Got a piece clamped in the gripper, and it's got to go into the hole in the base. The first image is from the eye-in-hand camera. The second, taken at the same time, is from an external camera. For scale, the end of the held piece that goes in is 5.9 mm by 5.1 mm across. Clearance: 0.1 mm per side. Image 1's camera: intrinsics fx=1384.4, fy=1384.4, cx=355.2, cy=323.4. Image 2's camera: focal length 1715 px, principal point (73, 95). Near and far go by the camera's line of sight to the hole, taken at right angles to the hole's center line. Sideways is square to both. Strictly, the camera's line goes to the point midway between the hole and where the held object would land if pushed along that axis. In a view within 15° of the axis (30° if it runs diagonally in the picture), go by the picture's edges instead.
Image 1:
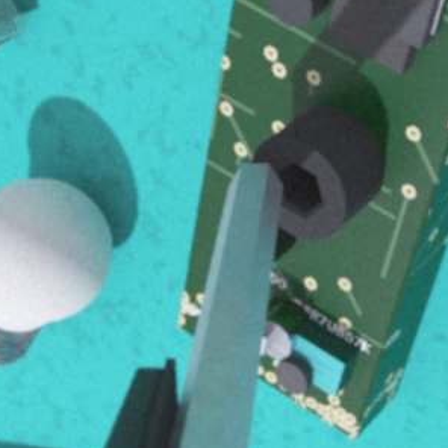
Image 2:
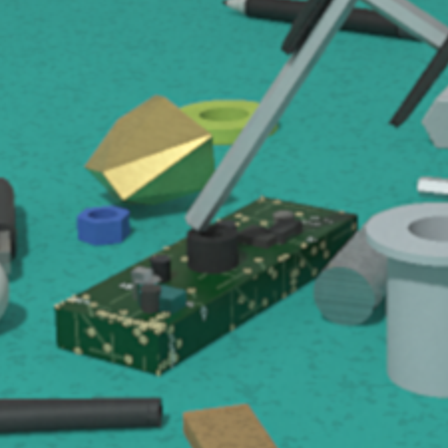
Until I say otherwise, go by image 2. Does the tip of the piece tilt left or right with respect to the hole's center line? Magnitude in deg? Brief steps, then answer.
Tip at (194, 225)
50 mm back along its center line: (306, 55)
If it were straight, that would be at (187, 25)
The difference has a component of 118.1 px right
At about 4.27 px/mm, that's 118.1 / 4.27 = 27.7 mm
Its tail end leans asin(27.7 / 50) = 34° that way, so its tip points left
Answer: Left, 34°
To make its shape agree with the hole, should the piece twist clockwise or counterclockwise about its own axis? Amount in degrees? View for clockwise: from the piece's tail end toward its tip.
Clockwise, 17°
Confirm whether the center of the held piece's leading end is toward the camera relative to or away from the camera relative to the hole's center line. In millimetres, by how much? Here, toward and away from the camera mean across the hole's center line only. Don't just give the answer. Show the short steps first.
Image 2: tip at (194, 225), hole at (211, 233)
Image 1: tip at (256, 184), hole at (297, 189)
Let g be the gap along the axis, d the offset away from image 2's camera, and s the offset to the right in image 2
s ≈ -4.1 mm
In image 2 it looks 1.9 mm out along the axis: 0.94 g + 0.34 d = 1.9
In image 1 it looks -3.2 mm across the axis (down is positive): -0.89 d + 0.45 s = -3.2
Solving: g = 1.5 mm, d = 1.5 mm
Answer: Away, 1.5 mm
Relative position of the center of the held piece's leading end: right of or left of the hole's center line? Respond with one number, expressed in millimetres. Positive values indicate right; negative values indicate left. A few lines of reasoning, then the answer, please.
Tip at (194, 225), hole at (211, 233)
Gap along the axis ≈ 1.5 mm
Pushed straight in, it lands at (194, 231)
Its miss has a component of 17.0 px left
Scale that way ≈ 4.13 px/mm
Offset = 17.0 / 4.13 = 4.1 mm
Answer: -4.1
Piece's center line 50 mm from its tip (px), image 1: (214, 413)
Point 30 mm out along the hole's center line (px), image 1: (120, 332)
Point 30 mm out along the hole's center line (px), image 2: (207, 114)
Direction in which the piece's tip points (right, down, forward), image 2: [-0.51, 0.82, 0.26]
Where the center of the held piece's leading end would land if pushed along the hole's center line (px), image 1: (264, 178)
